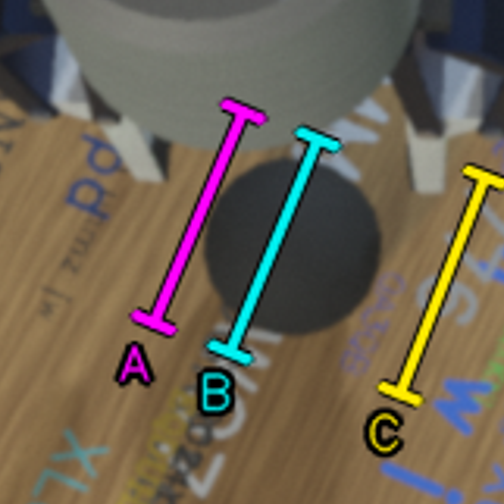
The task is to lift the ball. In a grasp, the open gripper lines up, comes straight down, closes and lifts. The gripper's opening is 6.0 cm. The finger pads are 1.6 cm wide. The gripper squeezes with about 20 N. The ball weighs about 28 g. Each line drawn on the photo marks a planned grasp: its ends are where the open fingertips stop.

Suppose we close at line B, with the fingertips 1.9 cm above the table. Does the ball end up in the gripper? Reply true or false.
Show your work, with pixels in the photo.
Open fingertips: (229, 352) and (318, 139)
Way in: clear.
The fingers overlap it by 2.6 cm from their tips.
Width at the pads: 4.4 cm
Once gripped, the pads press on it head-on.
Weight: about 28 g
Center of mass: (292, 246), 0.5 cm horizontally from the middle of where it's gripped
The pads can hold that.
Answer: true
